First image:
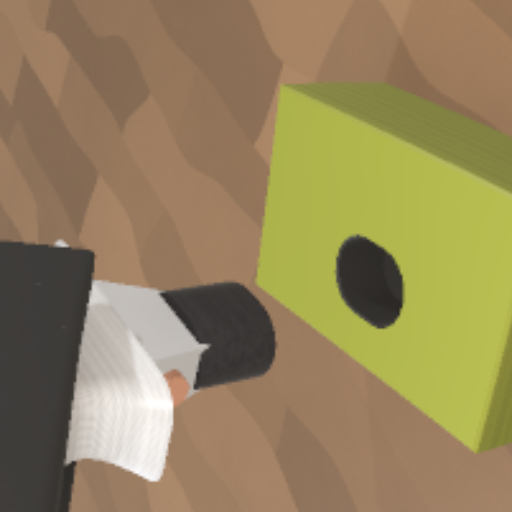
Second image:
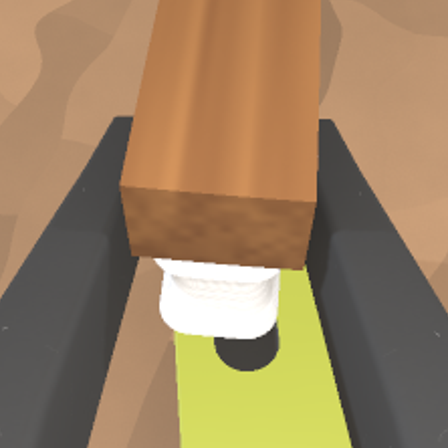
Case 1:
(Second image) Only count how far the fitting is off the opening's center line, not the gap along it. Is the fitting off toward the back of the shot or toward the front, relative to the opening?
Toward the front
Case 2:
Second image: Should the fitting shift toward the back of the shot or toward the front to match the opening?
Toward the back
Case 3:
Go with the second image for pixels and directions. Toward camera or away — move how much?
1.4 mm away from the camera.
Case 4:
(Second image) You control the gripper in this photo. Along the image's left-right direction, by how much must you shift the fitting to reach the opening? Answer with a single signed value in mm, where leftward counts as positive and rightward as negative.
-5.1 mm
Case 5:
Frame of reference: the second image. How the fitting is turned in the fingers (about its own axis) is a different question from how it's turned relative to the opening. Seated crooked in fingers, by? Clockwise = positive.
+5°
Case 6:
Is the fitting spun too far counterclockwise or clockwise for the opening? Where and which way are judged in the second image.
Clockwise
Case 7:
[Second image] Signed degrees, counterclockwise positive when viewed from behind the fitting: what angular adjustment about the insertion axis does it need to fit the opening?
+10
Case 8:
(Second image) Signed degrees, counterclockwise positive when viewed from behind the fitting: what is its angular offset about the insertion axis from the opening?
-10
